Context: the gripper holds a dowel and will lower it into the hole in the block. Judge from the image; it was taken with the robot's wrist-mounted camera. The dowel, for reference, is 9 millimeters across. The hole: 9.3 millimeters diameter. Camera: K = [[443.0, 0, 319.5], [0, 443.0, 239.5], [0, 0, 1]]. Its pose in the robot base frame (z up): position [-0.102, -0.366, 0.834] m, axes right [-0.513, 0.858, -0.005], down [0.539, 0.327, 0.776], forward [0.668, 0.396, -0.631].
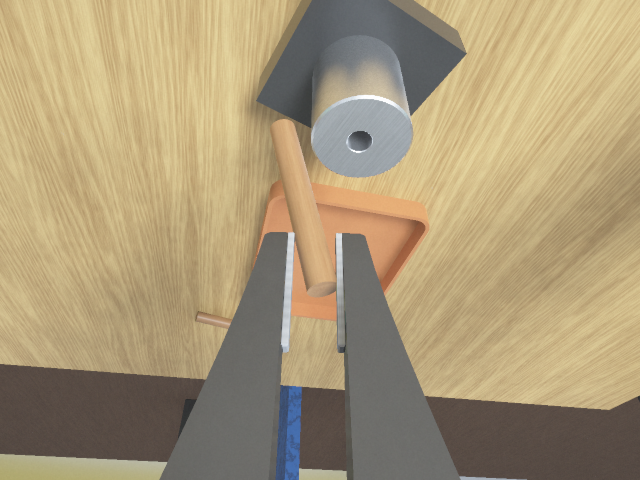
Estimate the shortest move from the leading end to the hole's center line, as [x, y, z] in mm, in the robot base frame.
[-8.0, 27.8, 0.0]
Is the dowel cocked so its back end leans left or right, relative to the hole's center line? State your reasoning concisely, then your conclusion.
Leading end at (282, 129)
50 mm back along its center line: (311, 245)
If it were straight, that would be at (272, 238)
The difference has a component of 38.6 px right
At about 3.47 px/mm, that's 38.6 / 3.47 = 11.1 mm
Its back end leans asin(11.1 / 50) = 13° that way, so its leading end points left
So: Right
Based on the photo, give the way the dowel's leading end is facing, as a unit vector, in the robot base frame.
[0.03, -0.24, -0.97]
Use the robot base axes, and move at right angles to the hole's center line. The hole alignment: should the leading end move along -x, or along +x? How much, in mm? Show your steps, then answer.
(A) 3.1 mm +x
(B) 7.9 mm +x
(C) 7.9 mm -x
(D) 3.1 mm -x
Move right ≈ 28.0 mm, along [-0.51, 0.86, 0.00]
Move to the far side ≈ 7.4 mm, along [0.86, 0.51, 0.00]
x: 28.0 × -0.51 + 7.4 × 0.86 = -7.9 mm
So: C
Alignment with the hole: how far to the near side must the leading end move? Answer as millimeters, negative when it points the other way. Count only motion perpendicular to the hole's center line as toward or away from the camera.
-7.4
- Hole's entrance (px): (359, 141)
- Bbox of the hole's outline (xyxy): [347, 131, 372, 151]
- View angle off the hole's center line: 39°
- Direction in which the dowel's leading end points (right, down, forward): [-0.22, -0.82, 0.53]
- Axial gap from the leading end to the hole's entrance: 2.4 mm
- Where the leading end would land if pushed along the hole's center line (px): (282, 125)
